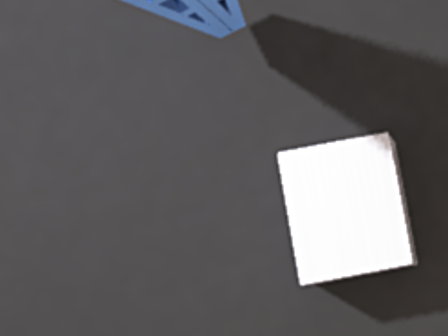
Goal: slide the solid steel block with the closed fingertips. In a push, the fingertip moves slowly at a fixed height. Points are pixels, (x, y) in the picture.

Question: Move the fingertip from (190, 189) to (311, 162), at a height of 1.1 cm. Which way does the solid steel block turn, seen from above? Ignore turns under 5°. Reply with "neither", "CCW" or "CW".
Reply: CW

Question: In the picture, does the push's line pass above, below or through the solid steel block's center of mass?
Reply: Above it

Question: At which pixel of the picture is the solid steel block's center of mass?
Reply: (350, 210)

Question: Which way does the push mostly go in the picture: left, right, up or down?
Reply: right
